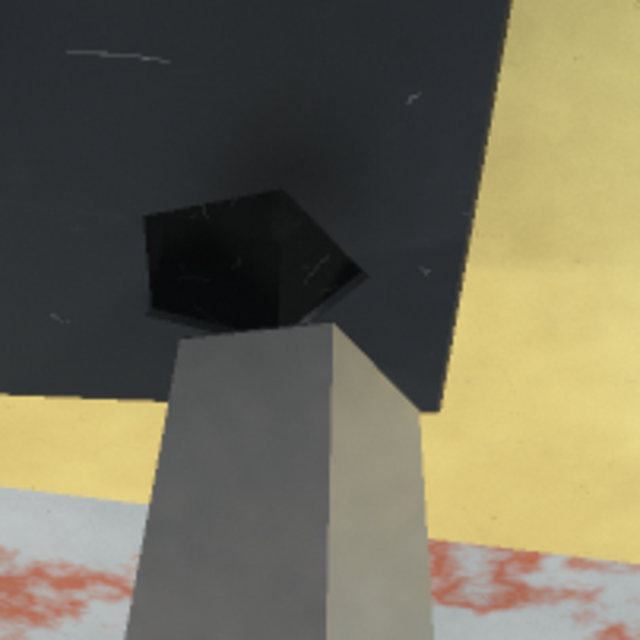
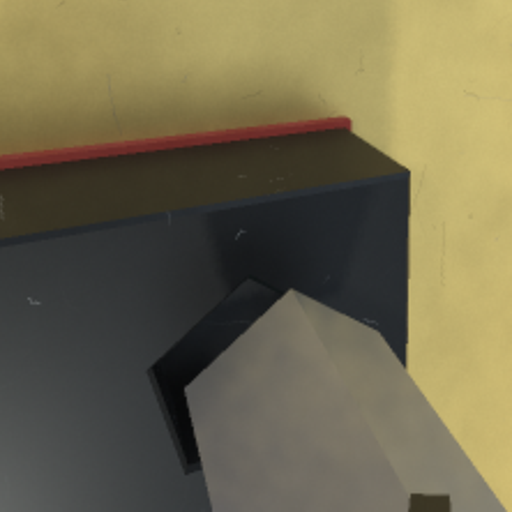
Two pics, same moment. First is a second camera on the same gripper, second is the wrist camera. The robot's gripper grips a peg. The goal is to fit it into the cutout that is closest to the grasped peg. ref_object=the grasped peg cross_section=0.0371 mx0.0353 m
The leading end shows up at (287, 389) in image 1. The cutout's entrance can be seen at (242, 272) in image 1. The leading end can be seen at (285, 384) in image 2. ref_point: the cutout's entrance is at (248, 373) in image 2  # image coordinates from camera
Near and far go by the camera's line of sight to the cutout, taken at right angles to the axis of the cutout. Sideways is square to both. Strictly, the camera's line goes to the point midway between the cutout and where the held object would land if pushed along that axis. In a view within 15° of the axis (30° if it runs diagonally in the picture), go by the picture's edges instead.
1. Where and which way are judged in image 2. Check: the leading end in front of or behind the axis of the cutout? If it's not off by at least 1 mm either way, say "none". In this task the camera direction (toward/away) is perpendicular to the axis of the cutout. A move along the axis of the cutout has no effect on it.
in front
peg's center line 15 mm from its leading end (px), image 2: (311, 443)
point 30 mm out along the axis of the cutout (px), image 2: (290, 477)
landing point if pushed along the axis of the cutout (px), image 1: (288, 284)
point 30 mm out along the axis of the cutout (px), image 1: (230, 462)
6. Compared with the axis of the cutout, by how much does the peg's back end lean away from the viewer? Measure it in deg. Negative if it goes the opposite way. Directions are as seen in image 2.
3
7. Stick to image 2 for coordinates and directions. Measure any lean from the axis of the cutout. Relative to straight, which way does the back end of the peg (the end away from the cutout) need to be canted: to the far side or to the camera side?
Camera side
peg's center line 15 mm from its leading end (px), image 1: (280, 498)
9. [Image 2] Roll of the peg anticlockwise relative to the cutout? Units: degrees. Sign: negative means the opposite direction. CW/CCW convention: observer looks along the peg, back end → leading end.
0
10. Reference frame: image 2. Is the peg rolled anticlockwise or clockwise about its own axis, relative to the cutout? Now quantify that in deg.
0°
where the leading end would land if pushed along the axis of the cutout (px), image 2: (260, 333)
